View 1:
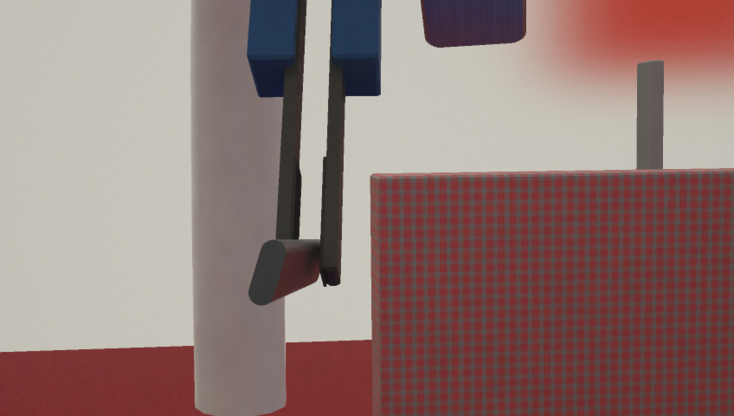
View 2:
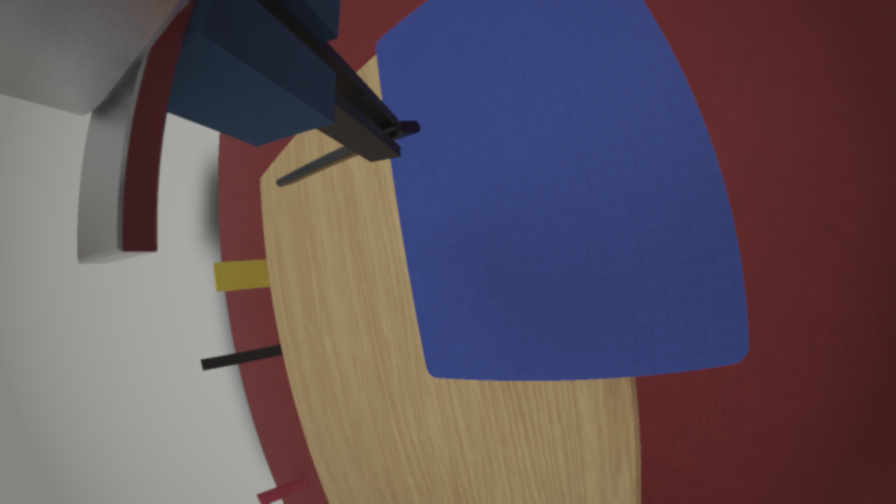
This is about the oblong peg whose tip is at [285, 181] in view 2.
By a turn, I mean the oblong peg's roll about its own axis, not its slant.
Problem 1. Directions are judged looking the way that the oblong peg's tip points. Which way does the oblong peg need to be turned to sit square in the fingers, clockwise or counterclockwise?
clockwise
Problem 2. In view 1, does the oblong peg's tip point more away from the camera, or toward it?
toward
